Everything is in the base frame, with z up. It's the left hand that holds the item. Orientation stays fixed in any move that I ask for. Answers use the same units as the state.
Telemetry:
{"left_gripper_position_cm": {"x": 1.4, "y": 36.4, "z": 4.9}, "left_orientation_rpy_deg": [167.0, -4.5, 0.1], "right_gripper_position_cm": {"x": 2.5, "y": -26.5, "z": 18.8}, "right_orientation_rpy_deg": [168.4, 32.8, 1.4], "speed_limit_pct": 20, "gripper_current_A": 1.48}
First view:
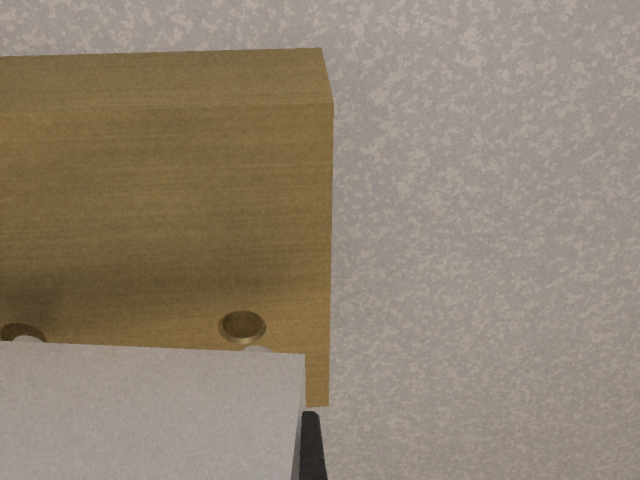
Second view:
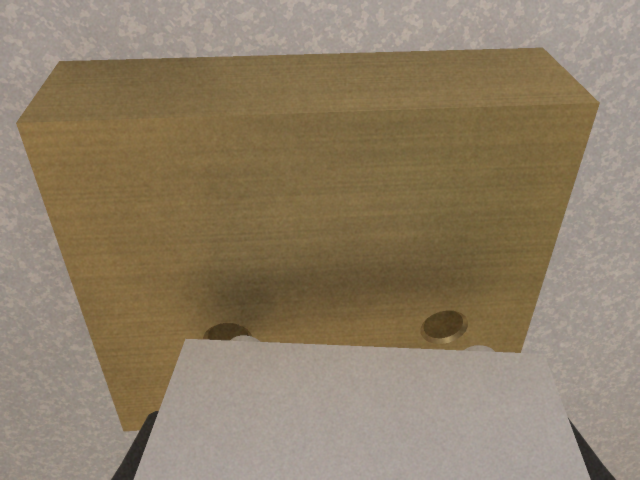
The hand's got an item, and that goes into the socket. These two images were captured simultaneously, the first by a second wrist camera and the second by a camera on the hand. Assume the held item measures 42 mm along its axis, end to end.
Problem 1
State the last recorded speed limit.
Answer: 20%

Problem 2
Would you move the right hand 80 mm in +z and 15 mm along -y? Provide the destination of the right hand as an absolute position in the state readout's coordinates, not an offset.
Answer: {"x": 2.5, "y": -28.0, "z": 26.8}

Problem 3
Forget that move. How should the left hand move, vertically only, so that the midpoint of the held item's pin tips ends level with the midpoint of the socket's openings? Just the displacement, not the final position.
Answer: {"x": 0.0, "y": 0.0, "z": -0.8}
